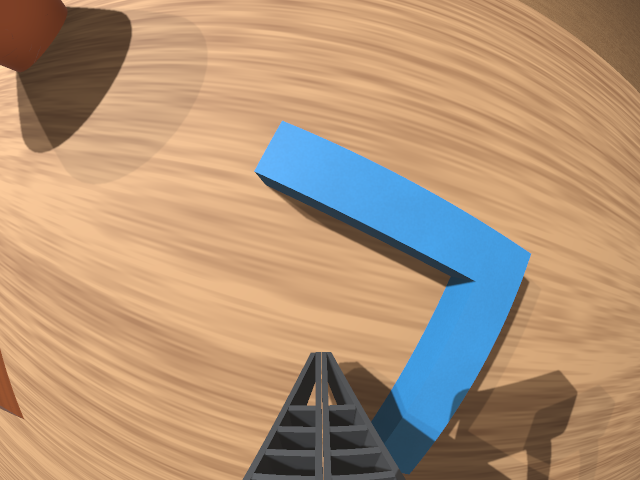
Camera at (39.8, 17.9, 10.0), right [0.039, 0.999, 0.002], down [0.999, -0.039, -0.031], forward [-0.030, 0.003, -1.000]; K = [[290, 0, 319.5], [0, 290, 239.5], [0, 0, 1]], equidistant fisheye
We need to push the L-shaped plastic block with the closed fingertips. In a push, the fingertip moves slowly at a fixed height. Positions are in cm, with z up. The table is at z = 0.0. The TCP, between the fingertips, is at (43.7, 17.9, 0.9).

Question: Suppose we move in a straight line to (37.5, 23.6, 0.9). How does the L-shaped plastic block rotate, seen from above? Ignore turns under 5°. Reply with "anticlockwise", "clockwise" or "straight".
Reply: clockwise
